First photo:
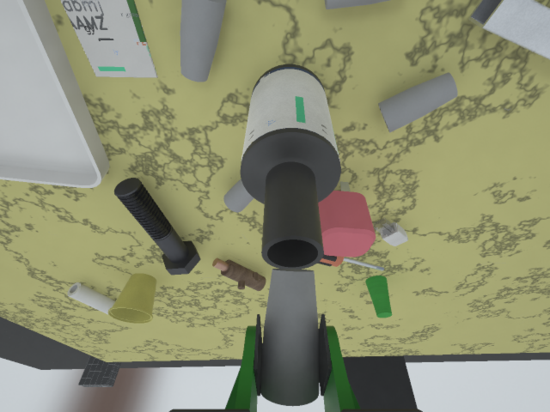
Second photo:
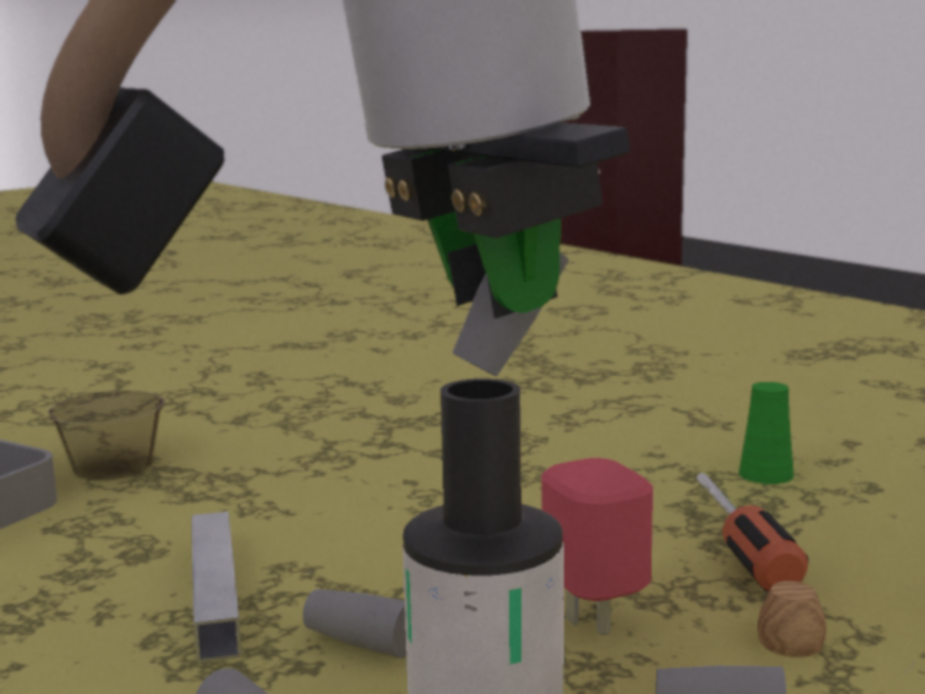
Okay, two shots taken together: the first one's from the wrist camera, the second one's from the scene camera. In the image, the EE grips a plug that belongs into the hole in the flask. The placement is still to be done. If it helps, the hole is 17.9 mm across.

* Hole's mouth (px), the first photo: (292, 254)
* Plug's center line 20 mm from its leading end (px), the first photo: (290, 333)
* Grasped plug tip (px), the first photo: (293, 270)
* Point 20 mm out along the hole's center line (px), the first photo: (294, 310)
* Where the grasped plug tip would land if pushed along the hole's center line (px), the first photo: (292, 251)
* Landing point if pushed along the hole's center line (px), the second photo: (474, 390)
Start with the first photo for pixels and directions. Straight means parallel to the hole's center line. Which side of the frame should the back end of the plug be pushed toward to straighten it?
Right
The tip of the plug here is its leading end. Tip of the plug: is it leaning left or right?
Right.
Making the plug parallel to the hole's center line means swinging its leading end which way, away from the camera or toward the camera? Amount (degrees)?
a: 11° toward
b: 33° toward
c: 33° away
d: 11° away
c
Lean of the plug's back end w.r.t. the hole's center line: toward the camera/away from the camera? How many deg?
33° away
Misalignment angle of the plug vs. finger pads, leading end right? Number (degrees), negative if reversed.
+2
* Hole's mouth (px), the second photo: (480, 389)
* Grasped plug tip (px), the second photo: (474, 365)
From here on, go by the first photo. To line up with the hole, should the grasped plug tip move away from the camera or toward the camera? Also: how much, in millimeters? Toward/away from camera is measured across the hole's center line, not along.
1.7 mm away
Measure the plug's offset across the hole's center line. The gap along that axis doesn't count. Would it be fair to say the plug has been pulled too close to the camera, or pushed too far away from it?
pulled
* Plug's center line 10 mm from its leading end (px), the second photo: (491, 332)
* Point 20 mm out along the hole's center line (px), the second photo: (478, 317)
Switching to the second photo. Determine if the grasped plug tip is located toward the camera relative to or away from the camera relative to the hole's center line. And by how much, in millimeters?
1.0 mm toward
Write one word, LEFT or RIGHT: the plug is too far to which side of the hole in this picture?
LEFT
